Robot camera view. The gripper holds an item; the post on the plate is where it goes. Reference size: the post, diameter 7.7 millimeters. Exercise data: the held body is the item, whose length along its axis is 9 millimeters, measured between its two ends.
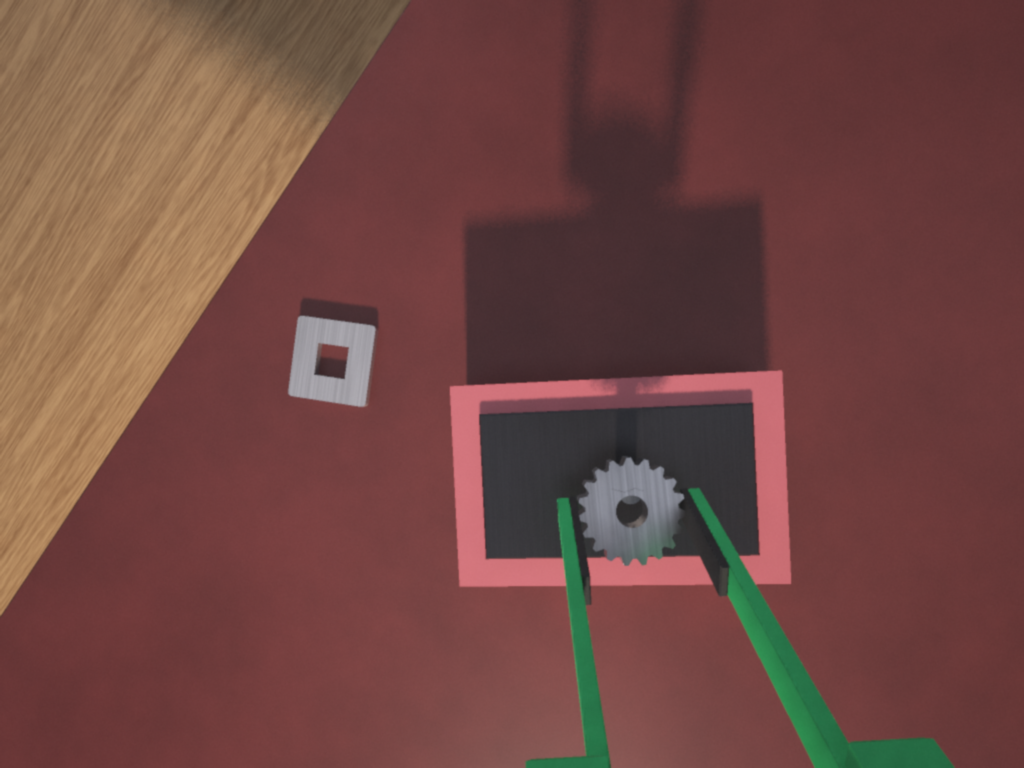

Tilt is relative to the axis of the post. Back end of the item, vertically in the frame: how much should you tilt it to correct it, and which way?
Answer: 5.1°, down

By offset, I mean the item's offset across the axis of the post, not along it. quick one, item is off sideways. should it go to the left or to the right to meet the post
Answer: to the right

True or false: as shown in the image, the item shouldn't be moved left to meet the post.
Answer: True

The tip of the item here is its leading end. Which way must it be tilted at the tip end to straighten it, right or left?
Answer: right

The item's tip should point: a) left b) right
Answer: b

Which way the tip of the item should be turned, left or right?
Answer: It should be turned to the right.

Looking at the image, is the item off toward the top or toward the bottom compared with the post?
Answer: It's off toward the bottom of the image.

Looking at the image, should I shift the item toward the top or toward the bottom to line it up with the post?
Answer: Shift it toward the top of the image.
